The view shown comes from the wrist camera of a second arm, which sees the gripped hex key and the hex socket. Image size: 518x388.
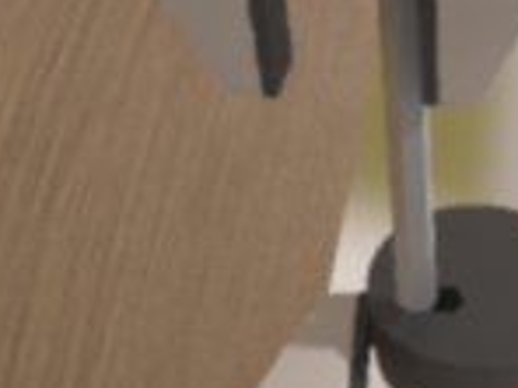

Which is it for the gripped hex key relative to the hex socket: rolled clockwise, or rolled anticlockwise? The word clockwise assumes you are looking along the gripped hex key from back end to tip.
Anticlockwise
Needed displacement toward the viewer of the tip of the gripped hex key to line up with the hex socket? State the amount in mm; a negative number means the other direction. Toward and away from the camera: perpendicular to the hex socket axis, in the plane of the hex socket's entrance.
-3
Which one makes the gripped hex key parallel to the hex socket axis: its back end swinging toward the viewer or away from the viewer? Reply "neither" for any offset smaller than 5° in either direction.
Toward
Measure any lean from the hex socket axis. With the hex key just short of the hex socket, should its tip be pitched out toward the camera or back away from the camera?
Back away from the camera
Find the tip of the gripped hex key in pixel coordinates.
[417, 301]
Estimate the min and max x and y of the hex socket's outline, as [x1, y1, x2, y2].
[425, 285, 464, 313]
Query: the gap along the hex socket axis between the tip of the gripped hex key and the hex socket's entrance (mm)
3 mm
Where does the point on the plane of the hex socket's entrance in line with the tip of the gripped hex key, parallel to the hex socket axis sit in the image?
[418, 313]
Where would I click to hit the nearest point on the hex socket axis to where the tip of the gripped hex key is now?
[444, 286]
